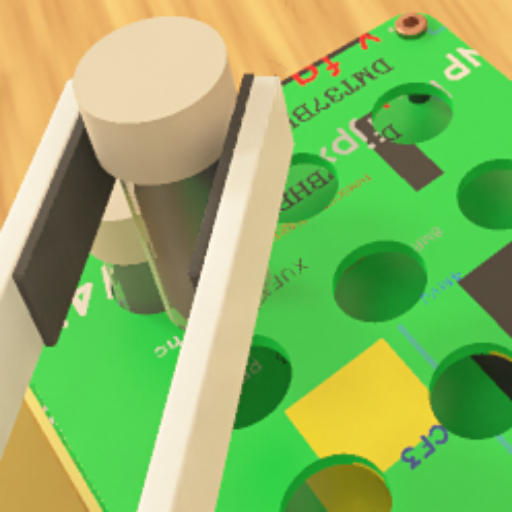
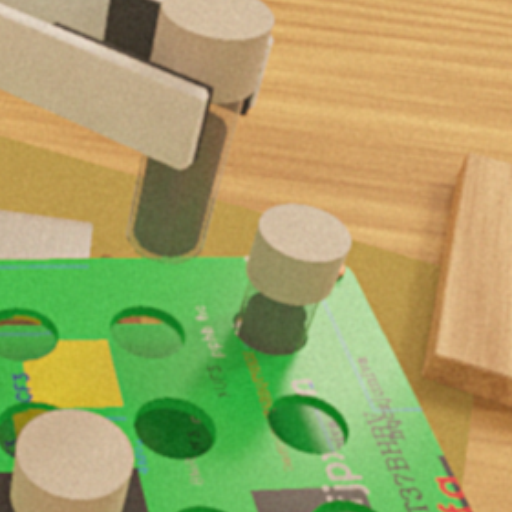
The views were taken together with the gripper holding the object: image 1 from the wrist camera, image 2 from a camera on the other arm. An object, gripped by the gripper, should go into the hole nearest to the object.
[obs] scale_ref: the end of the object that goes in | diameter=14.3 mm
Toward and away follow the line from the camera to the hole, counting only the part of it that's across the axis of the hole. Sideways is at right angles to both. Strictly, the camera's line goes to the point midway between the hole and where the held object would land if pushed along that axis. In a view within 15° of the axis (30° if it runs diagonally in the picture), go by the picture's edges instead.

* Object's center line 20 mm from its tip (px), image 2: [186, 147]
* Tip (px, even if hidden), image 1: [219, 292]
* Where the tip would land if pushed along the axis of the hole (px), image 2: [142, 333]
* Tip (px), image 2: [164, 241]
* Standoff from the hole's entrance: 23 mm
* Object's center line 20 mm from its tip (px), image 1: [191, 199]
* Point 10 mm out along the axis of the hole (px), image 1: [228, 342]

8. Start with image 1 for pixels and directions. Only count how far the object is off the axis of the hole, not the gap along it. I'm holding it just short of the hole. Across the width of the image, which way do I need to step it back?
To the left.

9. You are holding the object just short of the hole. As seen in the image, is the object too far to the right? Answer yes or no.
Yes

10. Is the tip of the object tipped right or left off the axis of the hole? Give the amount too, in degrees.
0 degrees

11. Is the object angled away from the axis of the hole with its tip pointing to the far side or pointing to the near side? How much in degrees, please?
0 degrees
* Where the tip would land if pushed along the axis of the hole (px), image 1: [247, 383]
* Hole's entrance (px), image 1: [239, 380]
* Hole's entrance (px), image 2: [147, 331]

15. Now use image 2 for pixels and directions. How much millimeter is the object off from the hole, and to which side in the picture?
1 mm to the left

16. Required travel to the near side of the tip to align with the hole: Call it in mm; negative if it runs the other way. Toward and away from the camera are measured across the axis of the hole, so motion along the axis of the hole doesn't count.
-1

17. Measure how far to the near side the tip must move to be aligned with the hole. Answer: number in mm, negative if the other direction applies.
-1
